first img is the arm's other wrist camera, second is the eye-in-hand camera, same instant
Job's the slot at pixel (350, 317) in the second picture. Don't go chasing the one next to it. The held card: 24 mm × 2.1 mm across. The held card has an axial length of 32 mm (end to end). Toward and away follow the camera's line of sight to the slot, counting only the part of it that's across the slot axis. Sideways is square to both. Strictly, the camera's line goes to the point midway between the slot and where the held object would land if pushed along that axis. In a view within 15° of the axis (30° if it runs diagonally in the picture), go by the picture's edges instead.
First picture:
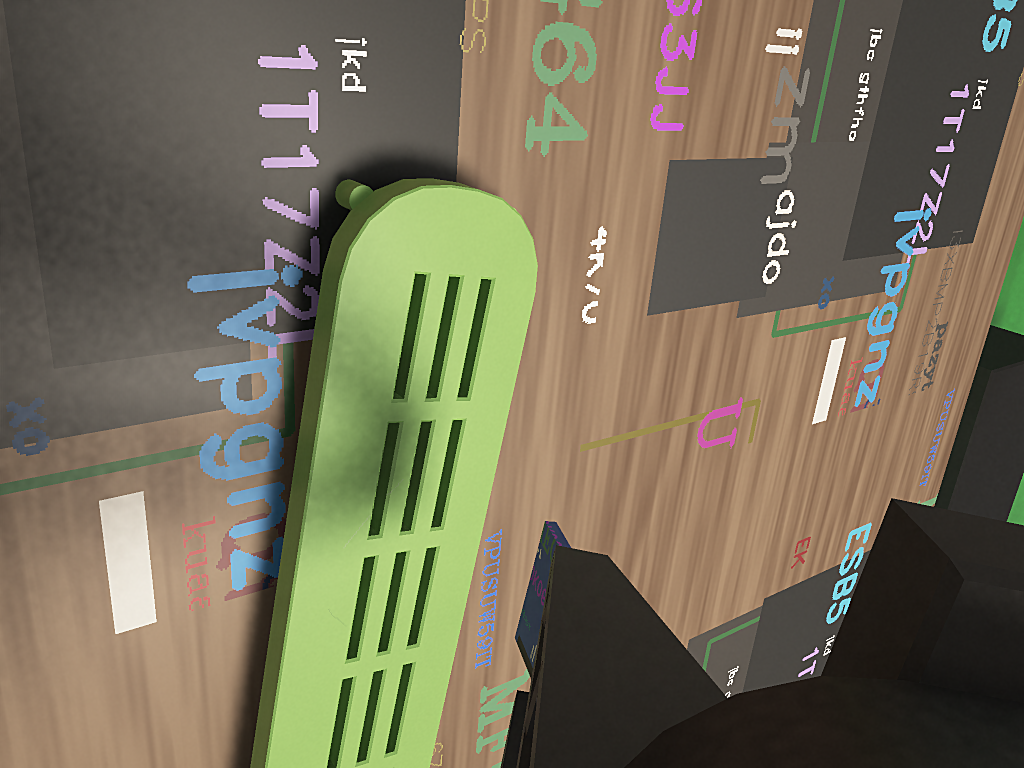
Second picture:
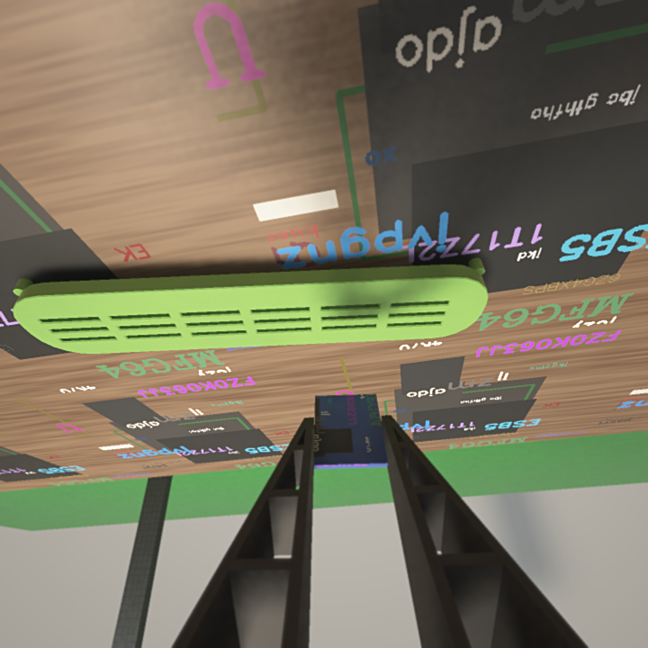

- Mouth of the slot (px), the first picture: (417, 478)
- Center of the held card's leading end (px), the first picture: (534, 580)
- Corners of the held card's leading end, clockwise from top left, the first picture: (544, 520), (555, 521), (525, 637), (514, 637)
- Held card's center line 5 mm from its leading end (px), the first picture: (542, 596)
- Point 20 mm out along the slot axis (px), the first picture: (471, 525)
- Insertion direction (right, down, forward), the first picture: [-0.57, -0.36, 0.73]
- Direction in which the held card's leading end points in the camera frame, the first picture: [-0.24, -0.36, 0.90]
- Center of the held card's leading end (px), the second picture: (345, 396)
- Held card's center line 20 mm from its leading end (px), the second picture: (348, 436)
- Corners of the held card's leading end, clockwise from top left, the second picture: (314, 395), (376, 393), (375, 397), (315, 399)
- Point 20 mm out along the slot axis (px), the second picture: (353, 358)
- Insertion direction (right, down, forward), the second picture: [-0.04, -0.81, 0.58]
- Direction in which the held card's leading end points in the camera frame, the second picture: [-0.01, -0.54, 0.84]
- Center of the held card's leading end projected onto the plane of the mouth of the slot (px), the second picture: (340, 325)
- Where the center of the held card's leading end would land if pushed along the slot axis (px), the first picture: (436, 495)

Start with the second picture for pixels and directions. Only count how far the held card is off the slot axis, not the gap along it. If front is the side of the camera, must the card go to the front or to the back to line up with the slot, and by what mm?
To the front, 5.1 mm.

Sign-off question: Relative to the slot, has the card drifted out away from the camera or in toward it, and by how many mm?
Out away from the camera, 5.1 mm

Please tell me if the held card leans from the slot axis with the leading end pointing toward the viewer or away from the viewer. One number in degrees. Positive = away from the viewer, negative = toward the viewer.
22

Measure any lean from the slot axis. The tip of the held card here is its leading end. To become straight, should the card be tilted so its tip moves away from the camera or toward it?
It should be tilted so its tip moves toward the camera.

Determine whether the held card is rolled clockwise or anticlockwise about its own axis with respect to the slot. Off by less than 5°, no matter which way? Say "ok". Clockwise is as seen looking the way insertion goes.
ok

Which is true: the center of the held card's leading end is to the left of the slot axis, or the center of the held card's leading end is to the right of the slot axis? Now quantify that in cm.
0.46 cm left
